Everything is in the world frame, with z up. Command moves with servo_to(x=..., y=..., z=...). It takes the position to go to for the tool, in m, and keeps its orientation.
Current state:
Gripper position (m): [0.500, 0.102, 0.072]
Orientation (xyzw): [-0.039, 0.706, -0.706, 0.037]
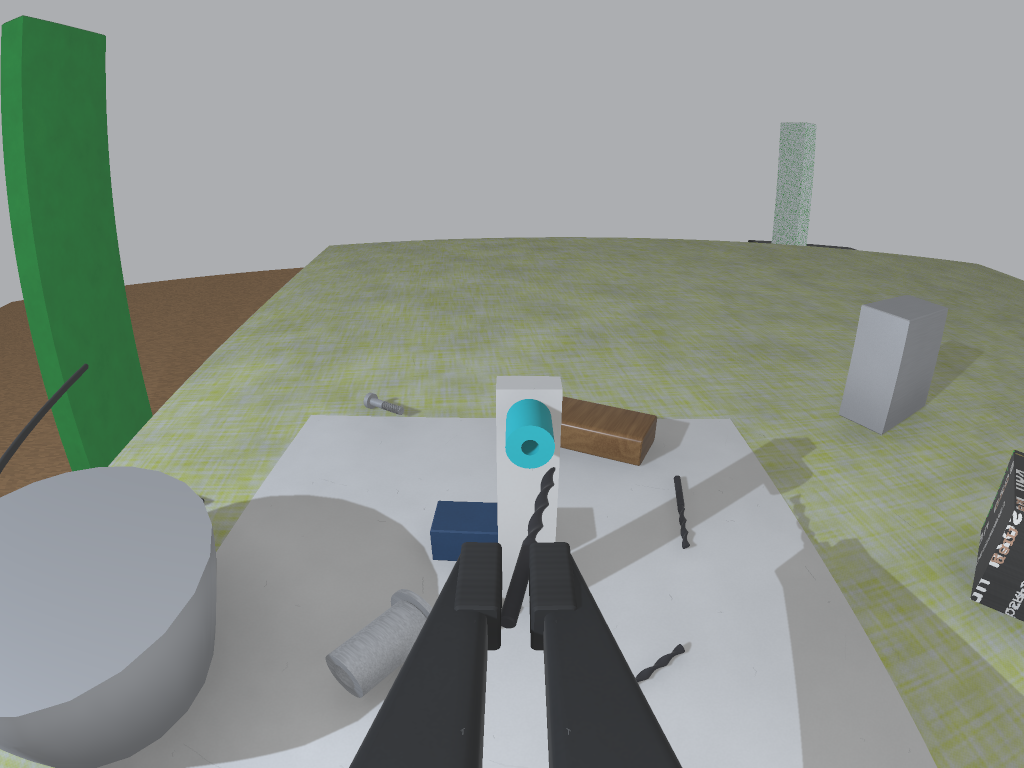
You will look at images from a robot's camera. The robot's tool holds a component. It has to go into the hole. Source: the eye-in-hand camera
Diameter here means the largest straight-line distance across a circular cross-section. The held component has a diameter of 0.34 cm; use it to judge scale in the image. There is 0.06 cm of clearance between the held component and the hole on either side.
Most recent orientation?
[-0.039, 0.706, -0.706, 0.037]
